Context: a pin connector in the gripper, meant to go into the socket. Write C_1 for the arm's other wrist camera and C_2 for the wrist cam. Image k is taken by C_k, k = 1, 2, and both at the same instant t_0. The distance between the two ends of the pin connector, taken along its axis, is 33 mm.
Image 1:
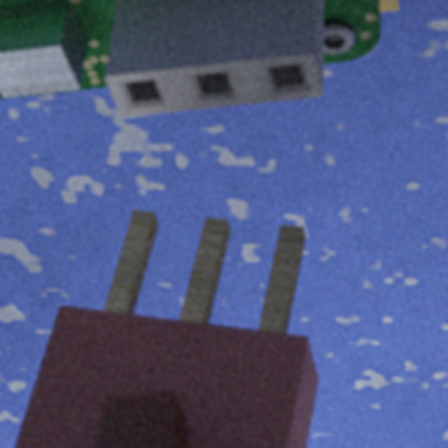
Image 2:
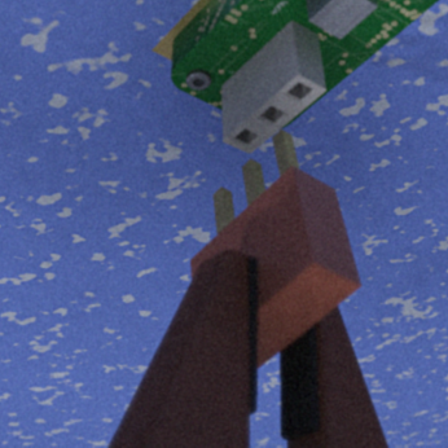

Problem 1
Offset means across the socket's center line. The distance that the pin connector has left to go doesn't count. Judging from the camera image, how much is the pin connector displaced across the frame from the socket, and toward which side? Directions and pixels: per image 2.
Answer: 4.4 mm toward the left
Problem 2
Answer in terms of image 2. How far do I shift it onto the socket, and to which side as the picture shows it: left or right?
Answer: 4.4 mm to the right
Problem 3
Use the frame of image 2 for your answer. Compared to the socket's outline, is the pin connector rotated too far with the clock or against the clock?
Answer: with
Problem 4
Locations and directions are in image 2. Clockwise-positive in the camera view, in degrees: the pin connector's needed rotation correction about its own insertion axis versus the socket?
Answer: -3.0°
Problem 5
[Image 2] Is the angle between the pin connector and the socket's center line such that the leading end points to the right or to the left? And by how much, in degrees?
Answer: Left, 4.7°
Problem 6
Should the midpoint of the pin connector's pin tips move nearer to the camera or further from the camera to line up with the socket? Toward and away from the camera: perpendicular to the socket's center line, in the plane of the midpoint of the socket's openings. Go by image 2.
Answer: Further
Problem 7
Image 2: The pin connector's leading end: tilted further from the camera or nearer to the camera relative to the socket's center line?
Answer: Further
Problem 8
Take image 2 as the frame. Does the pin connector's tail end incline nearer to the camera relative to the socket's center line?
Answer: Yes
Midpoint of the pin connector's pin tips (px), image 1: (218, 224)
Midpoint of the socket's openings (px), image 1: (213, 86)
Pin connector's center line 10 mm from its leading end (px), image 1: (197, 308)
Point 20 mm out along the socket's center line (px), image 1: (201, 240)
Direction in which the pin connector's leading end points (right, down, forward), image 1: [0.24, -0.79, 0.56]
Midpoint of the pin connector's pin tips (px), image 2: (251, 165)
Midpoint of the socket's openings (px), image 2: (272, 116)
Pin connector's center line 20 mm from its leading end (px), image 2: (266, 255)
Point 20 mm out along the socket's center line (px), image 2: (279, 204)
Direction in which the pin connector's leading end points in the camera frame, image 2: [-0.13, -0.58, 0.80]
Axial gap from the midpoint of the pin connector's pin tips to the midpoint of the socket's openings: 14.1 mm
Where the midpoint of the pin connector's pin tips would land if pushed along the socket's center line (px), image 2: (248, 104)
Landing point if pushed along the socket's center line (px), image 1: (225, 120)
